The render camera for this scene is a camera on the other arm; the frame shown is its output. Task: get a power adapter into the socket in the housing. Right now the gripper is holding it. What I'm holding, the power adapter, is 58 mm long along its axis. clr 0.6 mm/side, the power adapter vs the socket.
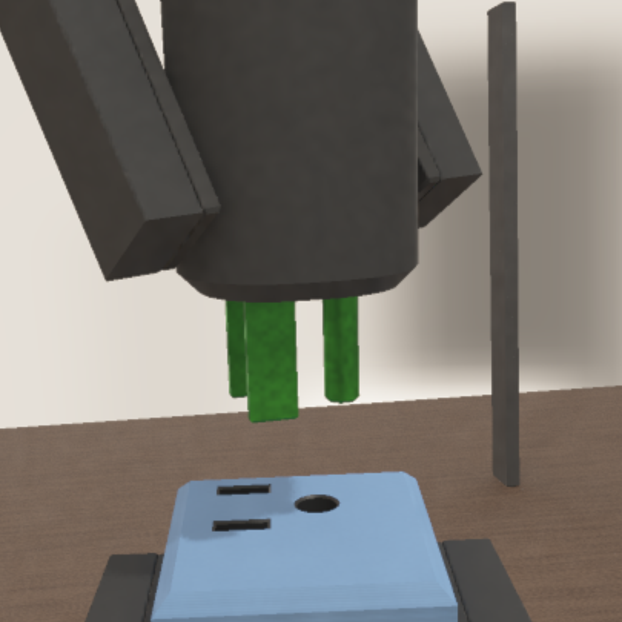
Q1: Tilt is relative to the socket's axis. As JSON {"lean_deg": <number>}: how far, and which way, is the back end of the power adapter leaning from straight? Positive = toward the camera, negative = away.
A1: {"lean_deg": -3}
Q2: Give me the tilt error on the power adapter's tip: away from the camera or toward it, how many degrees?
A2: Toward the camera, 3°
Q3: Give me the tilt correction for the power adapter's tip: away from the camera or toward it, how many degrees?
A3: Away from the camera, 3°
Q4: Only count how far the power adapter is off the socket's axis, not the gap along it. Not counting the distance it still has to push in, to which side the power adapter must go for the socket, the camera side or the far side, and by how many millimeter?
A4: To the far side, 10.4 mm.
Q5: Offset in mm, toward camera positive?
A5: 10.4 mm
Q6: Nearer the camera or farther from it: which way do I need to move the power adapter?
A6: Farther from it.
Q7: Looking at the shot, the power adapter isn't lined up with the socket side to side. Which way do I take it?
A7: Left
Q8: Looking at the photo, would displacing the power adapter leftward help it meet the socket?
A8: Yes
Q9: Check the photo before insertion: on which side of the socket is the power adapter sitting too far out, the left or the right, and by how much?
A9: The right, 3.8 mm
